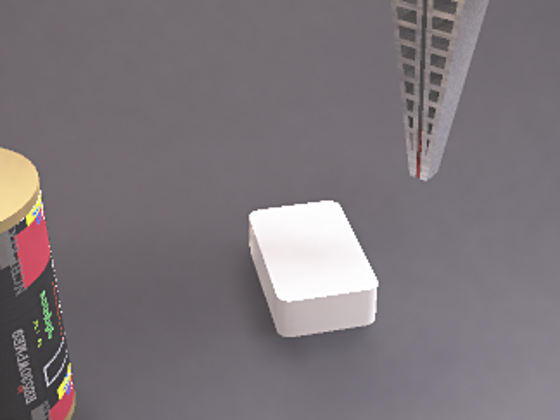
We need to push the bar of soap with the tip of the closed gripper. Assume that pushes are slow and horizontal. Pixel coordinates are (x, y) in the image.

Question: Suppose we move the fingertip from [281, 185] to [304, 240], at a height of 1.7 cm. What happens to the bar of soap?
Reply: It slides along with almost no turn.
